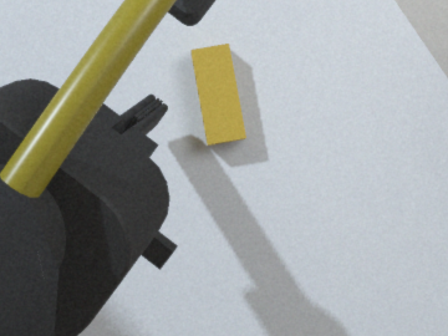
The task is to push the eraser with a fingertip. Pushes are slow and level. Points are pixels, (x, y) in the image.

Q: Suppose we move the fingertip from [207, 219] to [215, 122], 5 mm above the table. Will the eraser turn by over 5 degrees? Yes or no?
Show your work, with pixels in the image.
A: In the image, it goes mostly up.
The center of mass is at [218, 94].
The push's line passes through the center of mass.
Pushing up, through the center of mass, slides it with almost no turn.
Answer: No
